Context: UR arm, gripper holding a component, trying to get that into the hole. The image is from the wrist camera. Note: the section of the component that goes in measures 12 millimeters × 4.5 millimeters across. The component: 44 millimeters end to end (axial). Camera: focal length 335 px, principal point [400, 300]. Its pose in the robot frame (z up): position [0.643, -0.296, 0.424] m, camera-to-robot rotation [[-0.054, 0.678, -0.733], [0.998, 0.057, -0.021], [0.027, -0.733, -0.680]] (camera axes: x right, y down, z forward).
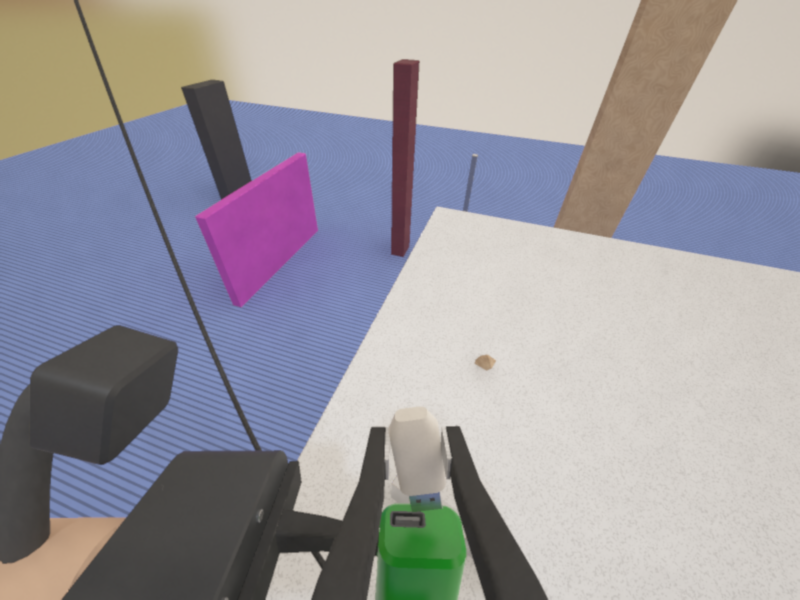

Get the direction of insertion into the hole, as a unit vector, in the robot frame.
[0.39, -0.02, -0.92]
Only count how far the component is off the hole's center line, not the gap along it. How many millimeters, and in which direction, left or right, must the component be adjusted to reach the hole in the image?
6.8 mm, left
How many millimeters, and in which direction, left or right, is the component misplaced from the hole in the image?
6.8 mm, right
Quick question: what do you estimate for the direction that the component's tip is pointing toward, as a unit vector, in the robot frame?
[0.37, 0.20, -0.91]
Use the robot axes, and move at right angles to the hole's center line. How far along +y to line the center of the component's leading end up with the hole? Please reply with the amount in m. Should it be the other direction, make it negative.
-0.0068
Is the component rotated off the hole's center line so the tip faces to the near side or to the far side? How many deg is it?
Far side, 2°
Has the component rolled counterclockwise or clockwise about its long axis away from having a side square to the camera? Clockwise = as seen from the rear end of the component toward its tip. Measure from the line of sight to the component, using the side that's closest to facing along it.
Clockwise
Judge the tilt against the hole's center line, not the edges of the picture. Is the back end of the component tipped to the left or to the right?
left
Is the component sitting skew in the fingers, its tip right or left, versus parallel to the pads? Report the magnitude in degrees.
Right, 9°
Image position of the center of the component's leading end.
[426, 505]
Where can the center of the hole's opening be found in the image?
[407, 519]
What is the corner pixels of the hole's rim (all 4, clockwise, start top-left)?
[392, 512], [422, 513], [423, 525], [392, 524]
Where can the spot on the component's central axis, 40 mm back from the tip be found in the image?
[412, 423]
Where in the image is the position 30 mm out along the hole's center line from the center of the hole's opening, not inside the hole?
[413, 461]
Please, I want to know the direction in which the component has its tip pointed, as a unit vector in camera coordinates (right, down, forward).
[0.15, 0.93, 0.34]
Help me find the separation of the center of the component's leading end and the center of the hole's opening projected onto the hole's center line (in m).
0.0092 m
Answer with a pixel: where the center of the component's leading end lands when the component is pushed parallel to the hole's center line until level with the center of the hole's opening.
[424, 522]
